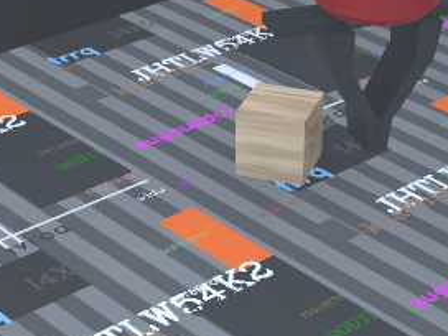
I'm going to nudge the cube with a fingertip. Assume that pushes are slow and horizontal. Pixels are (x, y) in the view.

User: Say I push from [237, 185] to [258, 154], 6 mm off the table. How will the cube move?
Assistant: It slides, and turns clockwise by about 40° (seen from above).
